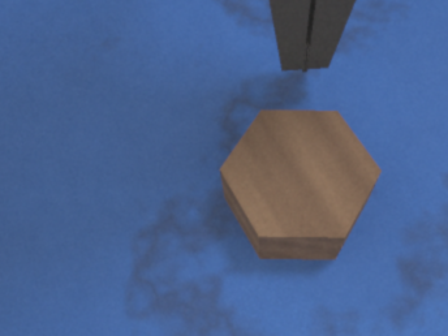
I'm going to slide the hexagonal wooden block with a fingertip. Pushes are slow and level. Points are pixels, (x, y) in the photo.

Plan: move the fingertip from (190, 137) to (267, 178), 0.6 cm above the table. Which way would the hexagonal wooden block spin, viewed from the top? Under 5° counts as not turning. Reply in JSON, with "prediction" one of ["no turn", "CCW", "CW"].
{"prediction": "no turn"}
